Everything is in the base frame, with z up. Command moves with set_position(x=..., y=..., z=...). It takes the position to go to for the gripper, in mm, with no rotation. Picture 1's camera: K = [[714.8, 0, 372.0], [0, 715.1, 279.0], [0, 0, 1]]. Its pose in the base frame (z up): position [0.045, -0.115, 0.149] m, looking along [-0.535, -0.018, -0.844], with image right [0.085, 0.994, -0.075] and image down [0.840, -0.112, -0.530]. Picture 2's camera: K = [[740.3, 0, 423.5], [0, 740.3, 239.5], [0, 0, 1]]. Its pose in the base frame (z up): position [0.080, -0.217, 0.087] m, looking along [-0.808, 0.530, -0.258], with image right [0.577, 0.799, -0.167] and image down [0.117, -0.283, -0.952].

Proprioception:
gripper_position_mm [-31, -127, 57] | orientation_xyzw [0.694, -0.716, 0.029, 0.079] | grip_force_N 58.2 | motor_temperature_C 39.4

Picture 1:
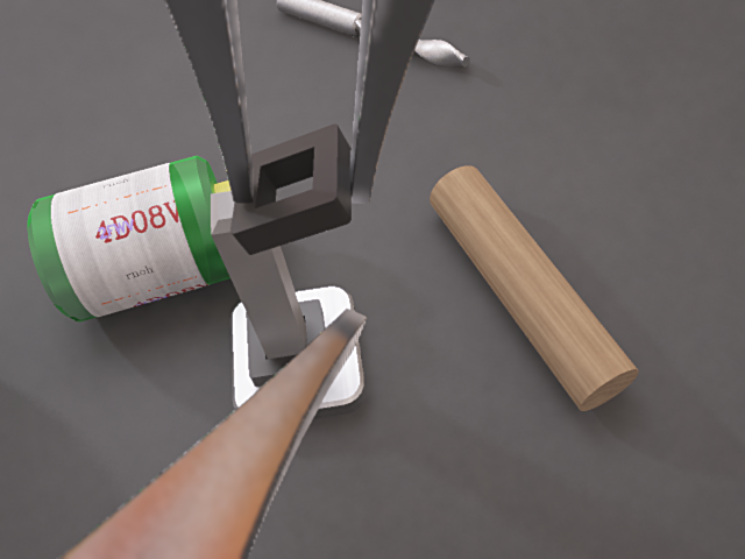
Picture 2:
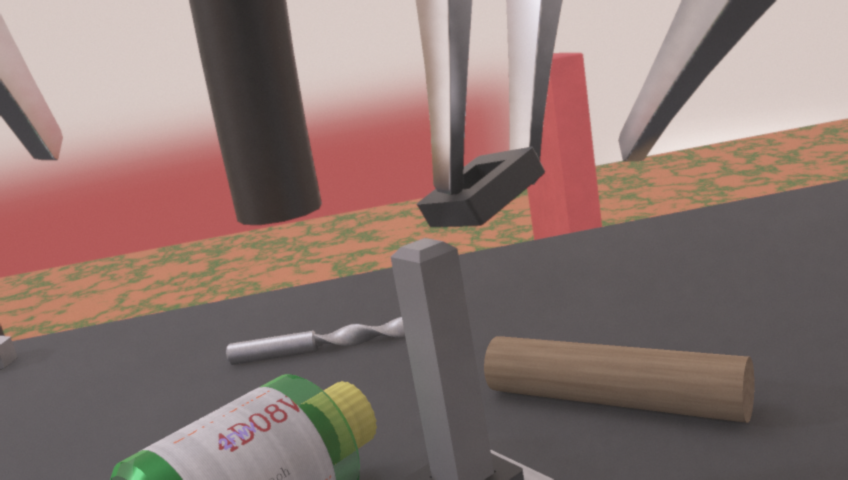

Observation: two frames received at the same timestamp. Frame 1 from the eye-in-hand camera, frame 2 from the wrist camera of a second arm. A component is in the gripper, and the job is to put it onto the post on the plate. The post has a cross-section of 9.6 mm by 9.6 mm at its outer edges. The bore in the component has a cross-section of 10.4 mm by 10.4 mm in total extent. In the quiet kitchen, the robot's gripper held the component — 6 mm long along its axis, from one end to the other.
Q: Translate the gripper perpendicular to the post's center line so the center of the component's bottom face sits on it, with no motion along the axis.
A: set_position(x=-37, y=-140, z=57)

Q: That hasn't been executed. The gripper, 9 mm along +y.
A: set_position(x=-31, y=-118, z=57)
